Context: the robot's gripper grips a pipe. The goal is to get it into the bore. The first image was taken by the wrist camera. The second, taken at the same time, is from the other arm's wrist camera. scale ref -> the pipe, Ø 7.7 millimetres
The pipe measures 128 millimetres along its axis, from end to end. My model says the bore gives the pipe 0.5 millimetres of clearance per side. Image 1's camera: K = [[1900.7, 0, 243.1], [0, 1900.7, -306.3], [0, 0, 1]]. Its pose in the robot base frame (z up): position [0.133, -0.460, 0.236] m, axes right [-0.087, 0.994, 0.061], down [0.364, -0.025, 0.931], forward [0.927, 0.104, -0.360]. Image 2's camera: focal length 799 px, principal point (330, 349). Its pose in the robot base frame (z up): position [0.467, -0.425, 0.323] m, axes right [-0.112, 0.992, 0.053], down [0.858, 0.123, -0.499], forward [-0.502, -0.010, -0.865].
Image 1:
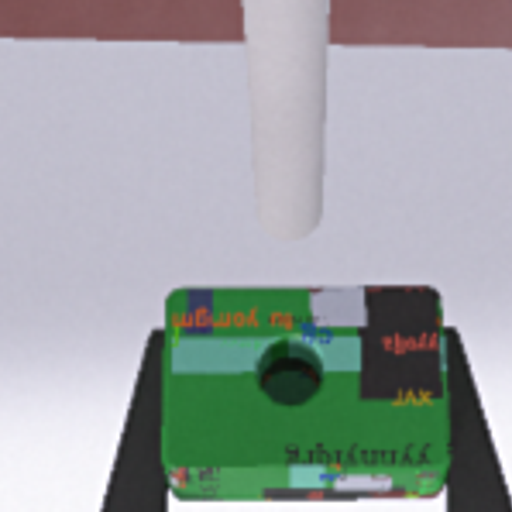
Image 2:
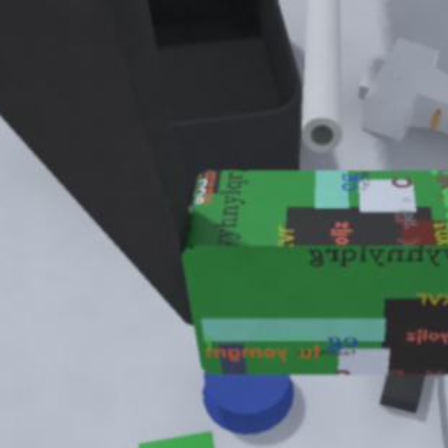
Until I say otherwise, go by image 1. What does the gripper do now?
Swing the pipe's rear end 2° away from the camera, pivoting on its tip. Shift the pipe 7 mm towards the camera. Then guide it straight in.
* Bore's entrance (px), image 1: (290, 370)
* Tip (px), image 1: (289, 207)
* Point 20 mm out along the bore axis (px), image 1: (289, 324)
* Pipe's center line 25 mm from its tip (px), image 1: (288, 132)
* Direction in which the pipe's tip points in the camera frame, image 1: [0.03, 0.54, 0.84]
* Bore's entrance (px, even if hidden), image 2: (318, 239)
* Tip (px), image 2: (322, 135)
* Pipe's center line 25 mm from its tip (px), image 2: (322, 67)
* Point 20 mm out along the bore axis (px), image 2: (319, 163)
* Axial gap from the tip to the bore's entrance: 40 mm
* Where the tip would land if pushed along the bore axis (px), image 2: (320, 276)
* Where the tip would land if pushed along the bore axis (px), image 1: (291, 315)
